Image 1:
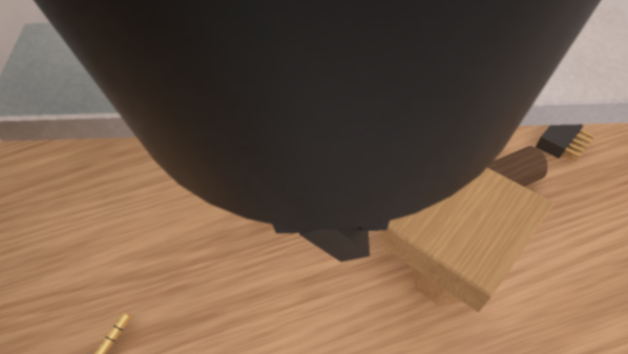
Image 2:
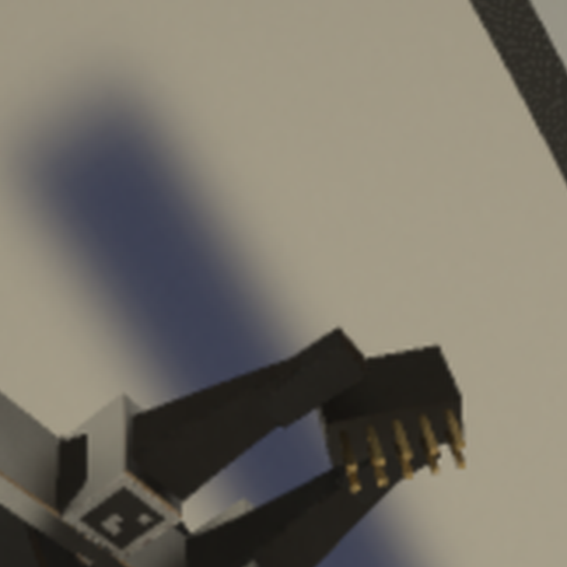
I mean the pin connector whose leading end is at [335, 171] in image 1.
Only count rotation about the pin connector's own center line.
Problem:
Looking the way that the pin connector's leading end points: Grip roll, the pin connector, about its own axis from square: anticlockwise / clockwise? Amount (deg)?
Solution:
anticlockwise, 27.8°

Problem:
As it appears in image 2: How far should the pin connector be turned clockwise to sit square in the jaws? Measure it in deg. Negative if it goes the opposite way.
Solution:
-27.8

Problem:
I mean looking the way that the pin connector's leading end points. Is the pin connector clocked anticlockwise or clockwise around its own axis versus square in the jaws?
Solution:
anticlockwise
